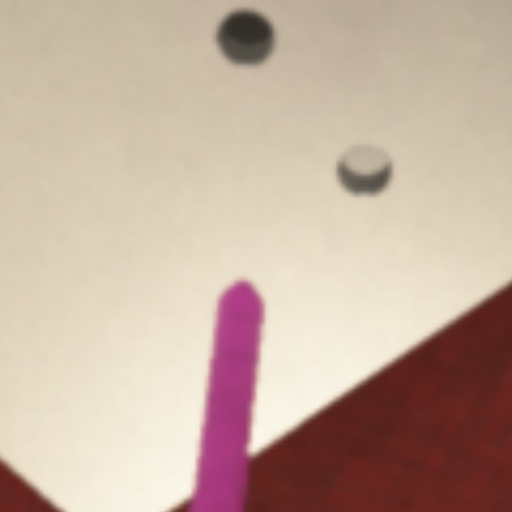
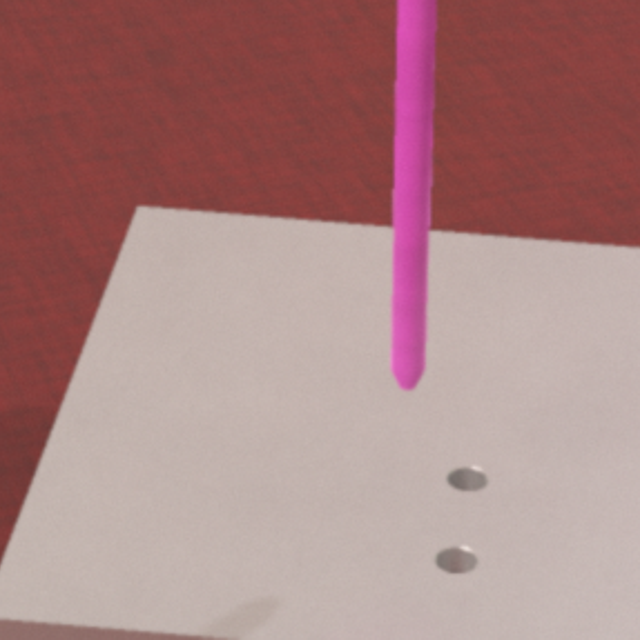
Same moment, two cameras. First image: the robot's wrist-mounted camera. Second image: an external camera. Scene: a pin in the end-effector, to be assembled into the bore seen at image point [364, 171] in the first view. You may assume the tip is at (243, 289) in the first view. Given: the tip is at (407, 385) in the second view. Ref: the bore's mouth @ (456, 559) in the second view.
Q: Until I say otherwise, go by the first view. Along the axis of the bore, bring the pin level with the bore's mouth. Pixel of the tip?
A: (259, 166)
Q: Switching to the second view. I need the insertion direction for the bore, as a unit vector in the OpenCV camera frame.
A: [-0.06, 0.88, 0.46]
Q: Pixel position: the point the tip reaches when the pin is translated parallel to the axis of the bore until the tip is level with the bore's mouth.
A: (400, 521)
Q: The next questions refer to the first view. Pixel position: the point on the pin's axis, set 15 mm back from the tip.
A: (229, 401)
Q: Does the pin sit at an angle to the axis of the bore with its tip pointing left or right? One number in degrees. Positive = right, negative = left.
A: 0
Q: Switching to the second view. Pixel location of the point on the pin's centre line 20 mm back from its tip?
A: (411, 240)
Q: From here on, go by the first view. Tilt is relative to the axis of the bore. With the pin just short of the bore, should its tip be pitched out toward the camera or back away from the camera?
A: Back away from the camera
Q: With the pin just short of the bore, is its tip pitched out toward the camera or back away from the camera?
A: Out toward the camera
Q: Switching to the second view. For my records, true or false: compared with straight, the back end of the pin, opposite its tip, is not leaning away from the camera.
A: True
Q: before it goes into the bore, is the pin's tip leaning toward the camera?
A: no
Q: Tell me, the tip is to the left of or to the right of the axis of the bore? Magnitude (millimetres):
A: 6.9 mm left
